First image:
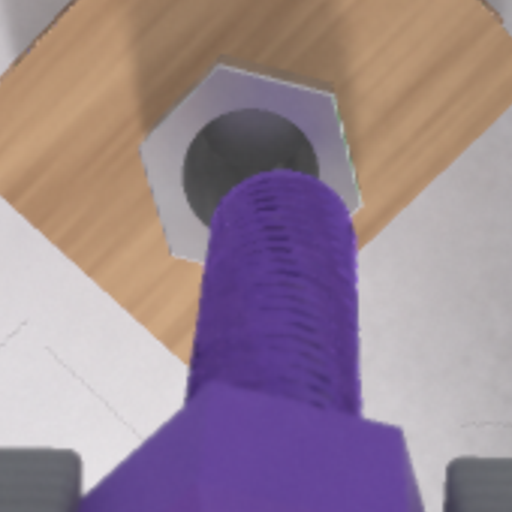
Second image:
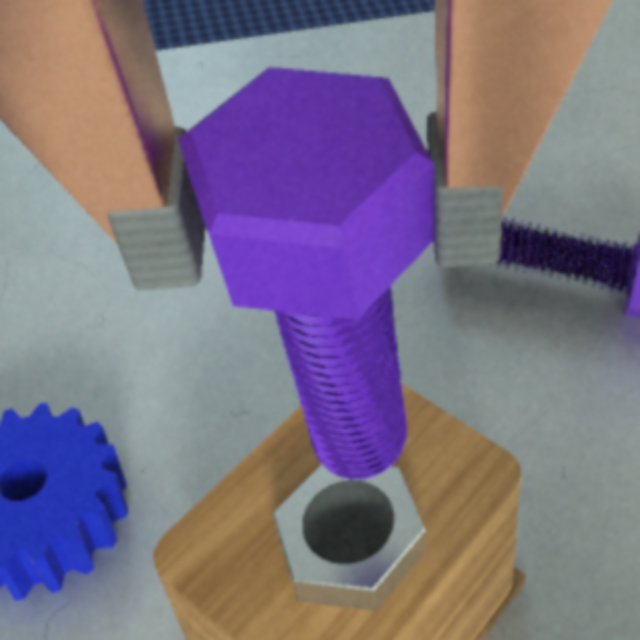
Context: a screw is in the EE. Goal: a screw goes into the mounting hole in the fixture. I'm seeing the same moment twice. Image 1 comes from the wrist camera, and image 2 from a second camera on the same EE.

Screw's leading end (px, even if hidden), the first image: (283, 235)
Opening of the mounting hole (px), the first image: (250, 176)
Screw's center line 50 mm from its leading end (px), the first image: (271, 421)
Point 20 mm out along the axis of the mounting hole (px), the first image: (248, 209)
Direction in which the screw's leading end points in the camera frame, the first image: [0.02, -0.46, 0.89]
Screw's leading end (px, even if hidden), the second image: (360, 436)
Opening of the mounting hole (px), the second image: (348, 520)
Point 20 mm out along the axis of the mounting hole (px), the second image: (341, 473)
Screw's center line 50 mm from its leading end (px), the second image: (334, 306)
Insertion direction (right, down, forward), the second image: [-0.02, 0.73, 0.68]
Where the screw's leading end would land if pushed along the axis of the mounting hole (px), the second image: (369, 518)
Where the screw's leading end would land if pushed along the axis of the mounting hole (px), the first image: (282, 178)
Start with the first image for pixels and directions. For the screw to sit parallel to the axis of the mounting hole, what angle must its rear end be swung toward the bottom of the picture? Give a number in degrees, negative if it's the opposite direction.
-8
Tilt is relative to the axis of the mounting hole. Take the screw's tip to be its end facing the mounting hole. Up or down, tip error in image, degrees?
Up 8°
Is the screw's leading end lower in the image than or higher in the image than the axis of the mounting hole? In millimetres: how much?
Lower, 0.2 mm
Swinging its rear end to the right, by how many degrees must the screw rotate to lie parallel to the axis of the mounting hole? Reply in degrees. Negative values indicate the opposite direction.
2
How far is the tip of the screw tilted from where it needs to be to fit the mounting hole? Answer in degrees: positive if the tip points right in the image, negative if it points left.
+2°
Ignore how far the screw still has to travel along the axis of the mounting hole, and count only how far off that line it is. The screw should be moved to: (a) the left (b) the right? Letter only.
a
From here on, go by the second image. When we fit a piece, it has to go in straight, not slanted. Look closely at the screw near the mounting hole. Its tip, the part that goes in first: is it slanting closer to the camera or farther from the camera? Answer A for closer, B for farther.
B
